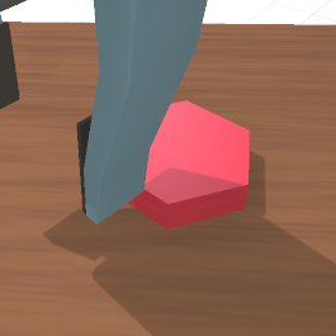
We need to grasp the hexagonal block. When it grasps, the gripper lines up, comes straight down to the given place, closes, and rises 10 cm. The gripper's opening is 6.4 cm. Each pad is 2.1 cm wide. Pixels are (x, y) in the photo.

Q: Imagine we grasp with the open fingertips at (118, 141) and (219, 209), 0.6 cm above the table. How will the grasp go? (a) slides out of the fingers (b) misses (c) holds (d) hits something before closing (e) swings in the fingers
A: d
